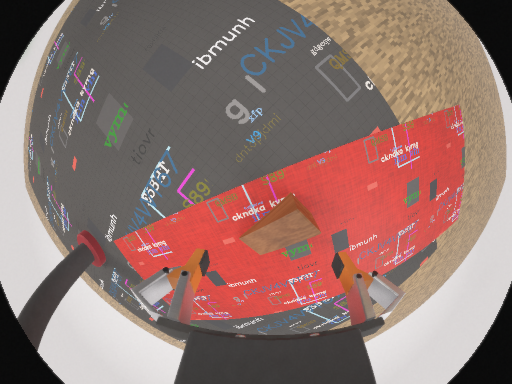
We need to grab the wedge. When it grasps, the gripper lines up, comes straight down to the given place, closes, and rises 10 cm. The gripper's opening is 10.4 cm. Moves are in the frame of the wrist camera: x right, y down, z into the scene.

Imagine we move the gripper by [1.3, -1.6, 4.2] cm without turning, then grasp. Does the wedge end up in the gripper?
No

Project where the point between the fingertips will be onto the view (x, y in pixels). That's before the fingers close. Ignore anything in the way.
[281, 229]

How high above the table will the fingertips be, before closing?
1.9 cm

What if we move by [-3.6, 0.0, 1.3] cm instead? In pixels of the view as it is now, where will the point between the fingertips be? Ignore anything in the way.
[230, 254]
